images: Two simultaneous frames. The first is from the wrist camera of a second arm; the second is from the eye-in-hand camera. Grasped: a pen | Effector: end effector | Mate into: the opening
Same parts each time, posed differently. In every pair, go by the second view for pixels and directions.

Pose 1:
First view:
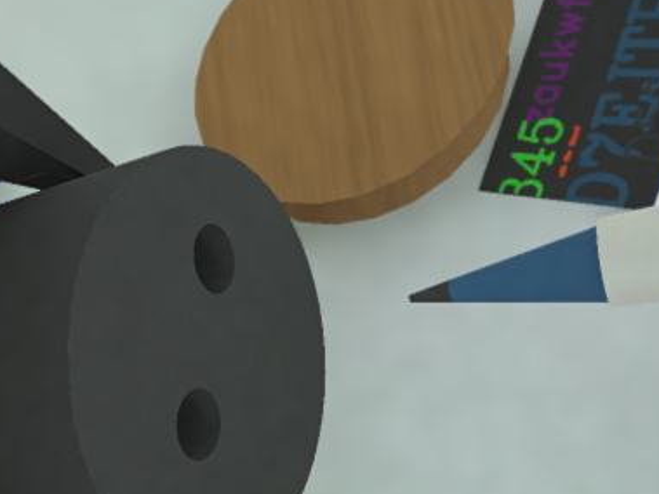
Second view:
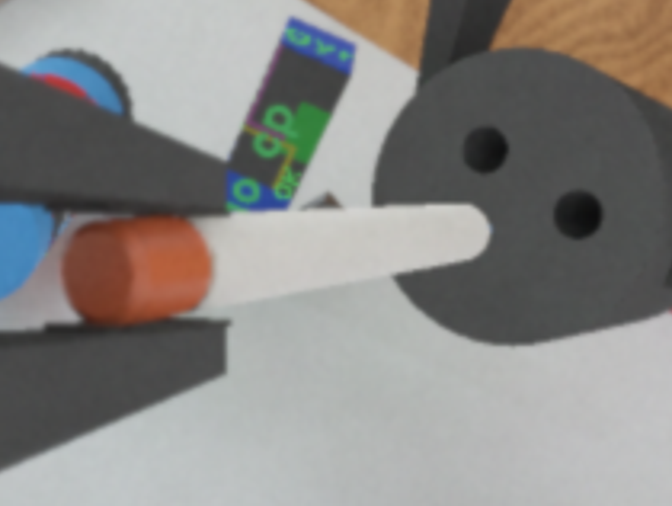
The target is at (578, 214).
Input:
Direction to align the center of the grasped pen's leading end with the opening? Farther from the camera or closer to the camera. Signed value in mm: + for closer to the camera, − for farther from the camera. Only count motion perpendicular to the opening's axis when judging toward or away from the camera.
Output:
+8.9

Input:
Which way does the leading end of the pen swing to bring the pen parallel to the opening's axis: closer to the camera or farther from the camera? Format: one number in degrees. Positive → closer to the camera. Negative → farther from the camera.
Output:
+5

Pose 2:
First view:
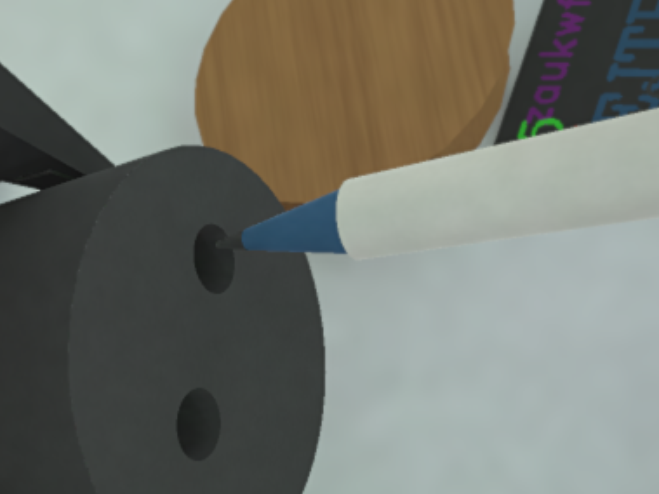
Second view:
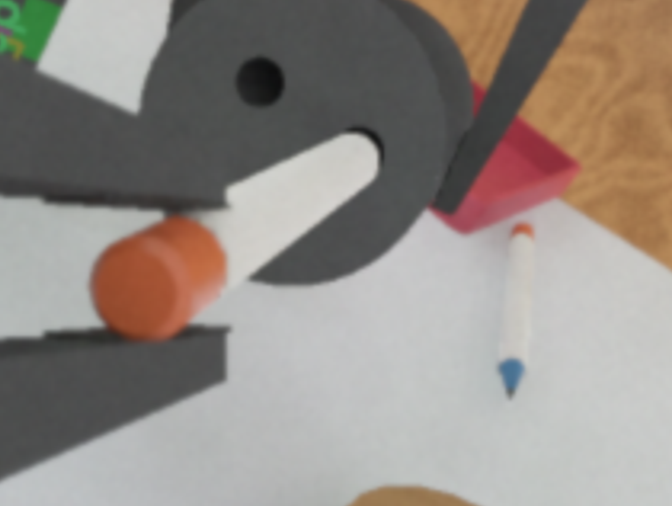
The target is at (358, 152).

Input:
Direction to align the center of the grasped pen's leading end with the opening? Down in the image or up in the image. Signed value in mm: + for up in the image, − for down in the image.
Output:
-0.3

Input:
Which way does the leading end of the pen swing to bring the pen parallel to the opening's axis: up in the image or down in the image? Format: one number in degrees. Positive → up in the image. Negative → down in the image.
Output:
0

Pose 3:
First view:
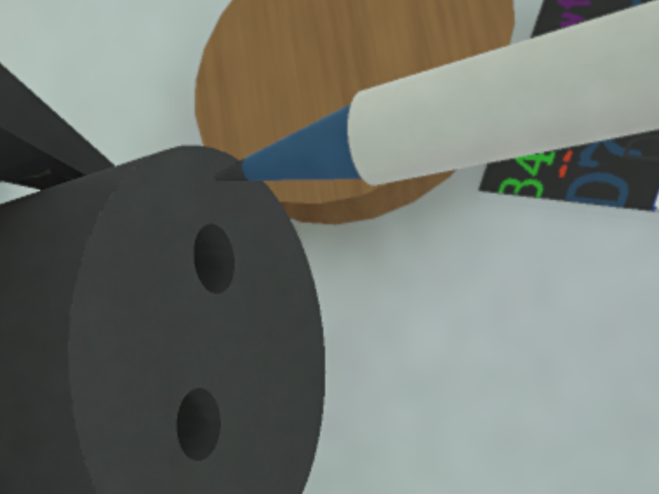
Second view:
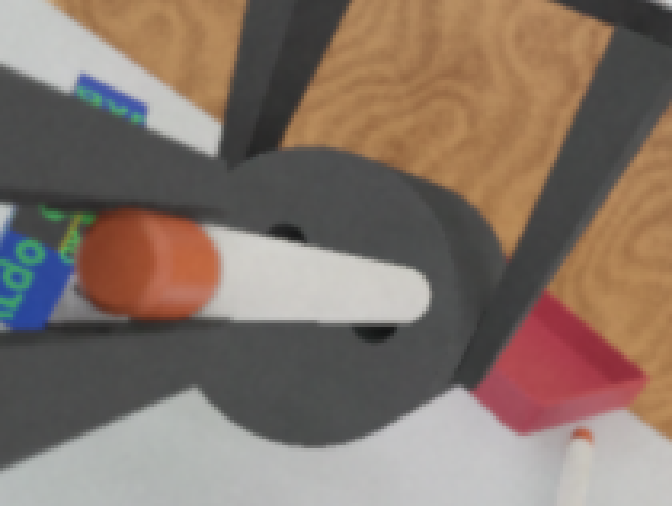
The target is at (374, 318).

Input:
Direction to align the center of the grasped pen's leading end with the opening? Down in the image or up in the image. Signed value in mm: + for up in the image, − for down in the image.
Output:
-4.2

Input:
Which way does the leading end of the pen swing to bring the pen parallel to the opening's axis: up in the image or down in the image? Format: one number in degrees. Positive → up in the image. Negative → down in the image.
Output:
+3

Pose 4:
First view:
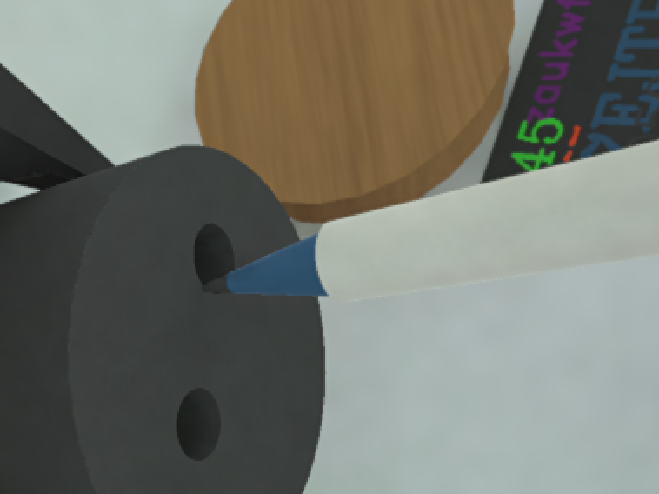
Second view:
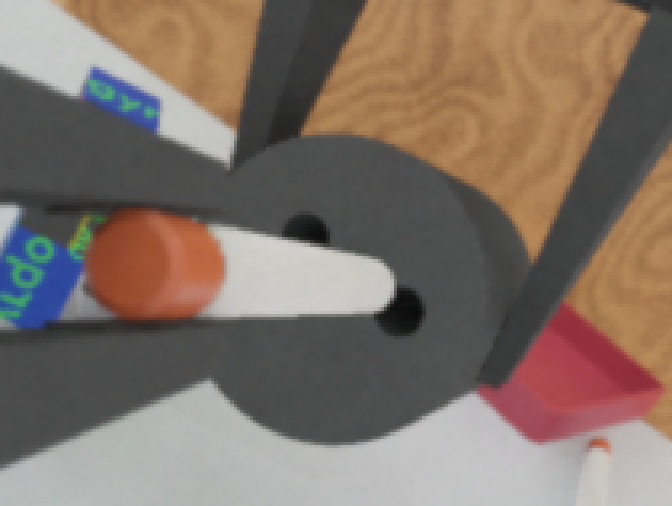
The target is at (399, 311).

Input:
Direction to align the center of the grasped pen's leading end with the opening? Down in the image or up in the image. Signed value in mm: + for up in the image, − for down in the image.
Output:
-4.5

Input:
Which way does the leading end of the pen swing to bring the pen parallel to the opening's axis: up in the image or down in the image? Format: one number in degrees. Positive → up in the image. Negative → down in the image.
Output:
+1
